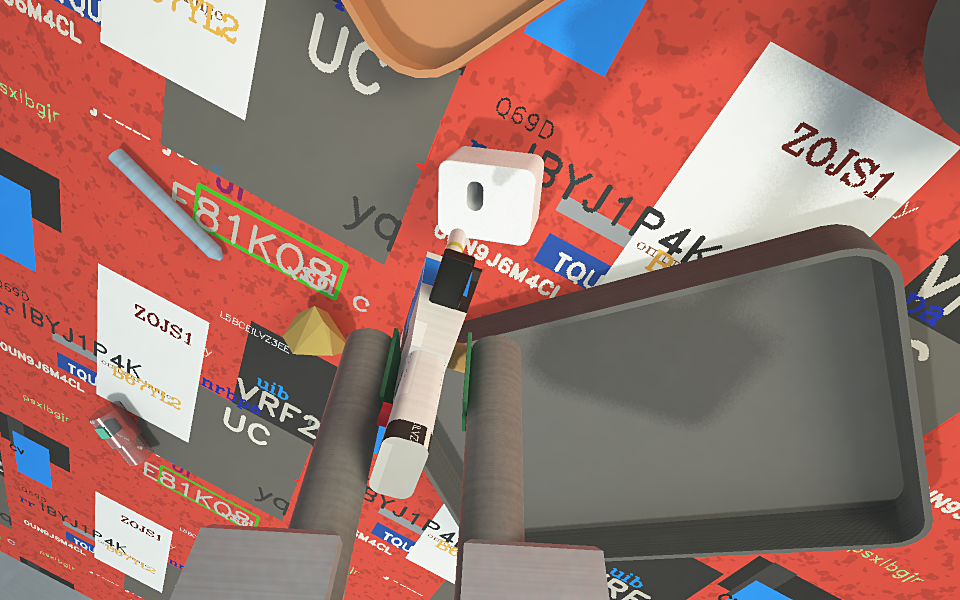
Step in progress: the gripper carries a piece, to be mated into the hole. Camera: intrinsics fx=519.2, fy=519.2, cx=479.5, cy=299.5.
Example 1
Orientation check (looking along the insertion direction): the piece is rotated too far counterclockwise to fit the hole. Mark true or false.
False
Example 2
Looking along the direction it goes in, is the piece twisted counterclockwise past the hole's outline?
No.
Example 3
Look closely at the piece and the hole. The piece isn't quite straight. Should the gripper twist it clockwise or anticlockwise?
anticlockwise
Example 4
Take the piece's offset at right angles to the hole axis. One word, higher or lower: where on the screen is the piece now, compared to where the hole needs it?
lower
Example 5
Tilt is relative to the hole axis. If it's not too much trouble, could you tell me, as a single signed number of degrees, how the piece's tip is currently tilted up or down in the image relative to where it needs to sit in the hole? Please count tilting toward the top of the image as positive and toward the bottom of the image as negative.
+2°
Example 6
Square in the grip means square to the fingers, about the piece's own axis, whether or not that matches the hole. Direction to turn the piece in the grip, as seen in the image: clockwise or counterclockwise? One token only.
counterclockwise
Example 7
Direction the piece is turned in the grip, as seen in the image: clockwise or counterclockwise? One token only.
clockwise
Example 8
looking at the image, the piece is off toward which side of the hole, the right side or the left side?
the right side
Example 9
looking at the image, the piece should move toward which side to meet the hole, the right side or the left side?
the left side
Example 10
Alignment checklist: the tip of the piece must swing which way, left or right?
right
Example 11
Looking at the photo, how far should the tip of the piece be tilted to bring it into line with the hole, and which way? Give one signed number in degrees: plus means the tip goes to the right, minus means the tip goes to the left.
10°
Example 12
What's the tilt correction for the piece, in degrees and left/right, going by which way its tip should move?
10° right
